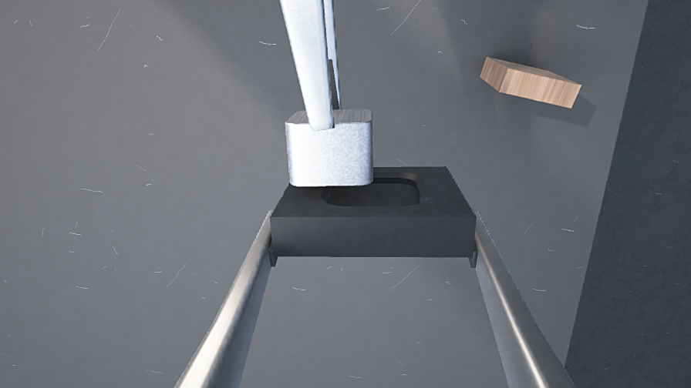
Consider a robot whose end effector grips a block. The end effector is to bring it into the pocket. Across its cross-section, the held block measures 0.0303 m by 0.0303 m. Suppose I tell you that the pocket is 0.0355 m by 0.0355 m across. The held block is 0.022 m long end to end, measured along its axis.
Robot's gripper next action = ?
Shift the block 15.5 mm to the right. Then push it straight in.
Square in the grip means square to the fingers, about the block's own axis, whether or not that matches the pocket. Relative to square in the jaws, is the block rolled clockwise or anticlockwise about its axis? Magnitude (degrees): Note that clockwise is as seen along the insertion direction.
Anticlockwise, 0.8 degrees
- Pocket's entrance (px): [373, 187]
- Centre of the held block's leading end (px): [333, 173]
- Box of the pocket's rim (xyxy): [324, 173, 425, 204]
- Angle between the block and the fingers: 13.8 degrees
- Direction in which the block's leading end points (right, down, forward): [0.03, 0.94, 0.35]
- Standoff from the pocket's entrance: 6.2 mm
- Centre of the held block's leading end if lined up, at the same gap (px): [373, 171]
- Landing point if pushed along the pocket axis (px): [334, 189]
